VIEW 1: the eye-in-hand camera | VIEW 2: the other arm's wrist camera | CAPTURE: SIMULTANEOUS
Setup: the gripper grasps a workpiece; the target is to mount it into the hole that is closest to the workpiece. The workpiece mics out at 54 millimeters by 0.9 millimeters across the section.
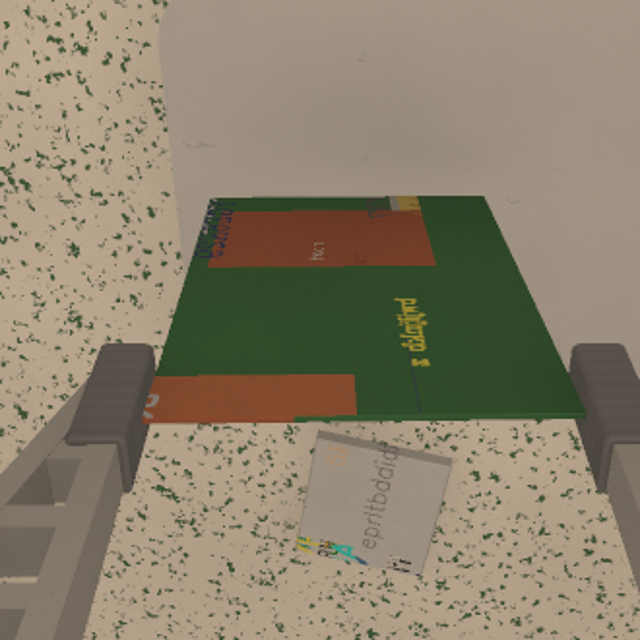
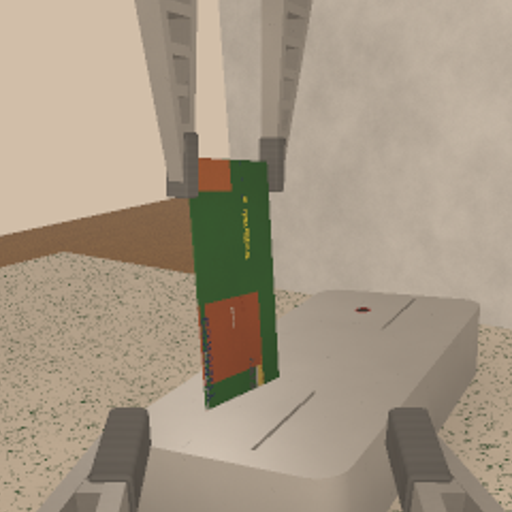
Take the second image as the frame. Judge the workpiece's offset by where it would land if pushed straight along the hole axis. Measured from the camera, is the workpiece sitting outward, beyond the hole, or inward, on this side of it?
Outward
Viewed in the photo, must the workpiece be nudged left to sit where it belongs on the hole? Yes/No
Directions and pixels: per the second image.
No
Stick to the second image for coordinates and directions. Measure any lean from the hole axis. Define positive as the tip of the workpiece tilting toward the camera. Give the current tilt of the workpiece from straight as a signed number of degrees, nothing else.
10
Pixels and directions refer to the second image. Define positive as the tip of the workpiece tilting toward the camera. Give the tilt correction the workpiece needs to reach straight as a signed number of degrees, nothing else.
-10
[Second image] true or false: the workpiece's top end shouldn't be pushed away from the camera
true
